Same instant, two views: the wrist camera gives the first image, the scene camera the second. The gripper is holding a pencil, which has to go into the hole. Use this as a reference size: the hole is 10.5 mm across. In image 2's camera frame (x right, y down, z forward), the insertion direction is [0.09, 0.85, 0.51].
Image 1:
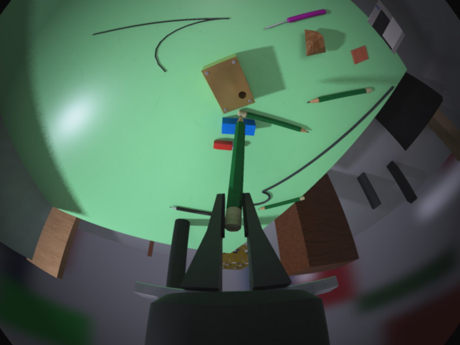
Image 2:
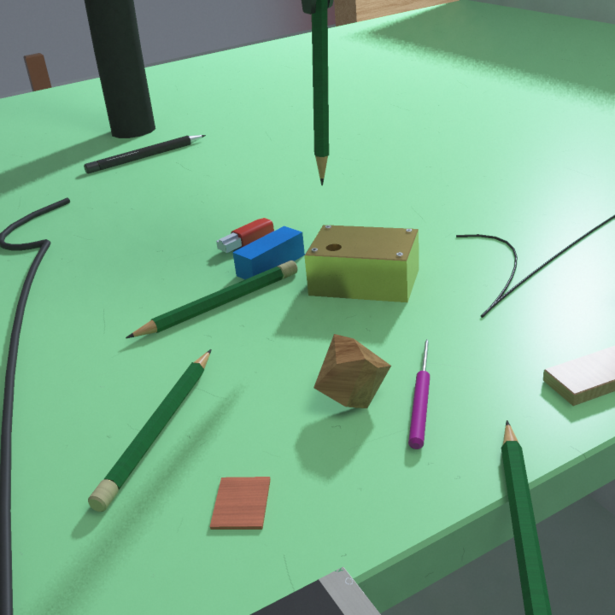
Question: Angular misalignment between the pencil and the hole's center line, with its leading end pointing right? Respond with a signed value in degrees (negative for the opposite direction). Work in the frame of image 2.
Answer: -4
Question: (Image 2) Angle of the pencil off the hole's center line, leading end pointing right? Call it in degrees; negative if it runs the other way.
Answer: -4
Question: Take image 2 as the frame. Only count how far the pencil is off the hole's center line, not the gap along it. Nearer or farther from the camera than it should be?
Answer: farther
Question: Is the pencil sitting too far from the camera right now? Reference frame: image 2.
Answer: Yes
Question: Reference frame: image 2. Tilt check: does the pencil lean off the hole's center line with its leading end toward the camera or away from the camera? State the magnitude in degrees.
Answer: 4 degrees toward
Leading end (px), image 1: (241, 115)
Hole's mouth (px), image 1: (242, 95)
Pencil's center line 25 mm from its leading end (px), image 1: (240, 127)
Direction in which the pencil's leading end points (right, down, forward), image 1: [0.09, -0.73, 0.68]
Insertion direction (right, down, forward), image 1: [-0.01, -0.73, 0.68]
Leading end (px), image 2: (322, 185)
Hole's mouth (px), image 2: (333, 247)
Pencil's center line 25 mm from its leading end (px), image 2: (321, 147)
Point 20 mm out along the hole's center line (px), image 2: (331, 219)
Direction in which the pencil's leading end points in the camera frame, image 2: [0.02, 0.89, 0.45]
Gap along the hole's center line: 40.6 mm
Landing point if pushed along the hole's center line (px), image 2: (326, 241)
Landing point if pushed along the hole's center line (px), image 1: (238, 101)
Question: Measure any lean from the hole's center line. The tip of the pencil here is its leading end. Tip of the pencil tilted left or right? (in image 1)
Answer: Right
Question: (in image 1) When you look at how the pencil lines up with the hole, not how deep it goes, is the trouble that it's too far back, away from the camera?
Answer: Yes
